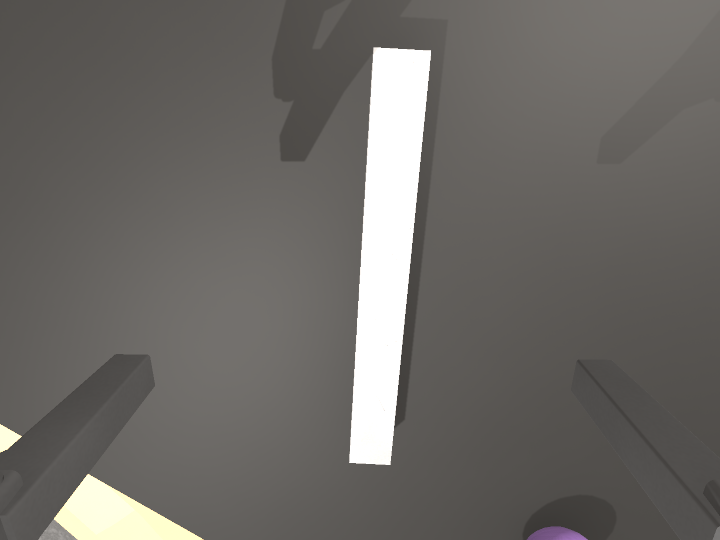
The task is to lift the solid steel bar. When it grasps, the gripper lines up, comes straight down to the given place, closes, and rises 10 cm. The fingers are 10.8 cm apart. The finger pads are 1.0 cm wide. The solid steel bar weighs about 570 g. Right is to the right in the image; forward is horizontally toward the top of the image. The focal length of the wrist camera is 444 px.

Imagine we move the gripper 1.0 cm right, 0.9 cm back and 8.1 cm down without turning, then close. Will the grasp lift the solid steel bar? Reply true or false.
true

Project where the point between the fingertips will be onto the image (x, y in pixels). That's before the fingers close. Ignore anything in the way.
[385, 286]

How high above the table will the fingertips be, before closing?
0.7 cm

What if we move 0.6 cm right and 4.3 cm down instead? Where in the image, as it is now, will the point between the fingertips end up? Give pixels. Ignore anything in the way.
[380, 304]

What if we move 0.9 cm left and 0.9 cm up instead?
[324, 393]

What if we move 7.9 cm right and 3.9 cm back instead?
[641, 492]
